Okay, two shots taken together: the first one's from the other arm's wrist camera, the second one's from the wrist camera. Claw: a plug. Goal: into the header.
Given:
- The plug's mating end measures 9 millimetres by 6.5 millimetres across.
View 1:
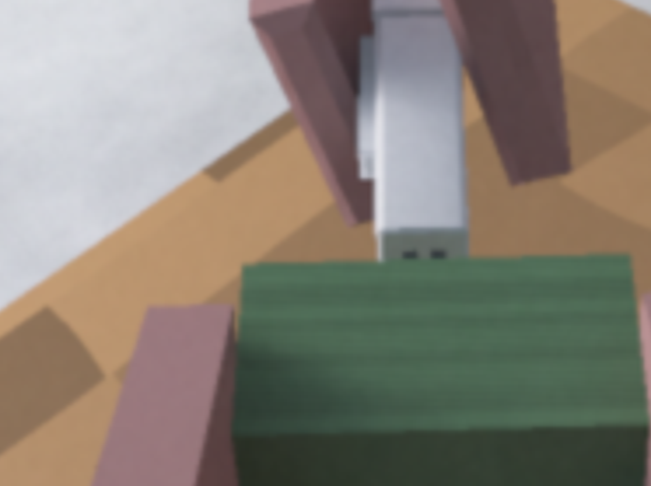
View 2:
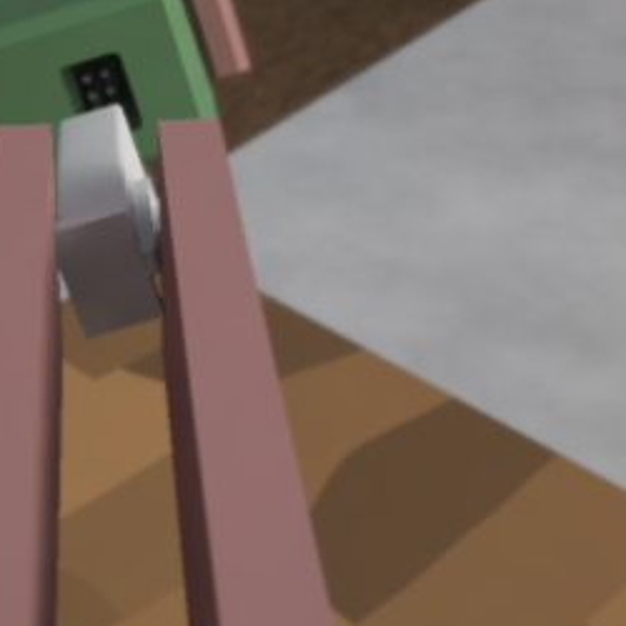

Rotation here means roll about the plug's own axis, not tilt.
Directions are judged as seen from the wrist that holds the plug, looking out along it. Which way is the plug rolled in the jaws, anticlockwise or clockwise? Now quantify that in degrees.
16 deg anticlockwise
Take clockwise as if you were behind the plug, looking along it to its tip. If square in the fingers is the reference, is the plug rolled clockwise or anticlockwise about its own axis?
anticlockwise
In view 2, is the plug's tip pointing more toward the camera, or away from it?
away
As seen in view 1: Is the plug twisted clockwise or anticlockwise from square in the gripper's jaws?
clockwise
